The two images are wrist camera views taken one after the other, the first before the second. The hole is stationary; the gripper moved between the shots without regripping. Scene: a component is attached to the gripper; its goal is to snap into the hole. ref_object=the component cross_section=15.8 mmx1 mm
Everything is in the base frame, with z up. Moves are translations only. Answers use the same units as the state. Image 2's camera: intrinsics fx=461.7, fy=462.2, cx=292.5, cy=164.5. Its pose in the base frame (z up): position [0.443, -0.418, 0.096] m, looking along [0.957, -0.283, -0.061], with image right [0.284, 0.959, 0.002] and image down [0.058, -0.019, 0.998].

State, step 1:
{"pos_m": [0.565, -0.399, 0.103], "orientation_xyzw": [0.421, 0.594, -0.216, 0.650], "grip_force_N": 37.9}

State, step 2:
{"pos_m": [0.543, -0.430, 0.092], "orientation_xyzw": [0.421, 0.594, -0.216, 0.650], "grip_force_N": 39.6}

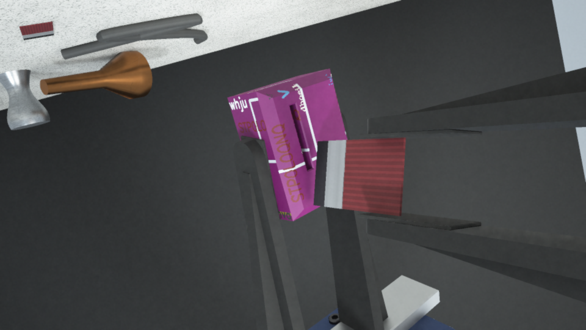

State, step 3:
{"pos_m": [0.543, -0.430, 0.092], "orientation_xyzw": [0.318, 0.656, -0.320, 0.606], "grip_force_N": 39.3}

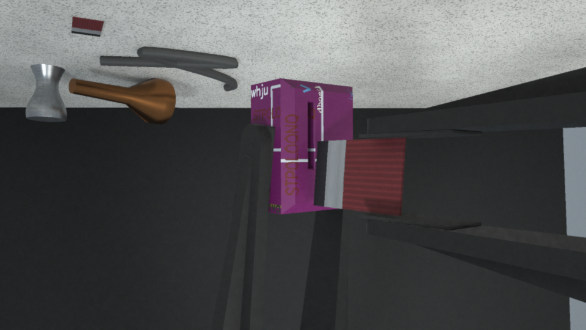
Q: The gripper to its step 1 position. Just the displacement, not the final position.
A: [0.022, 0.031, 0.011]
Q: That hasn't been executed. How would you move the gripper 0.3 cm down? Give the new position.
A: [0.543, -0.430, 0.089]
